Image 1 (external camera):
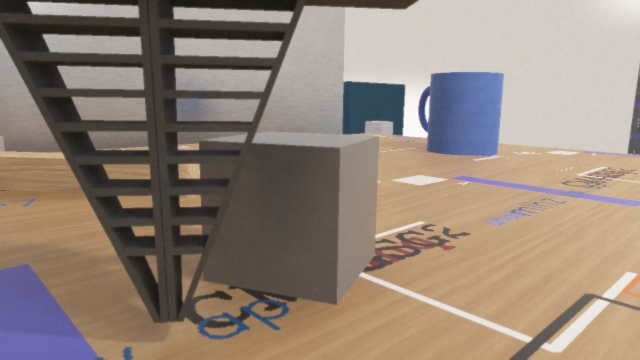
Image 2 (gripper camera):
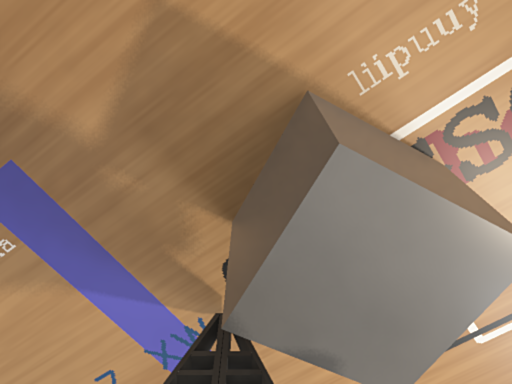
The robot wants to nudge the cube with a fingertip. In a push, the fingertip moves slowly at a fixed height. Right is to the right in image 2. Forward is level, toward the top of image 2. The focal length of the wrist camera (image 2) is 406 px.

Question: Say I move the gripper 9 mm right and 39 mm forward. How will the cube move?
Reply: It slides, and turns clockwise by about 15° (seen from above).
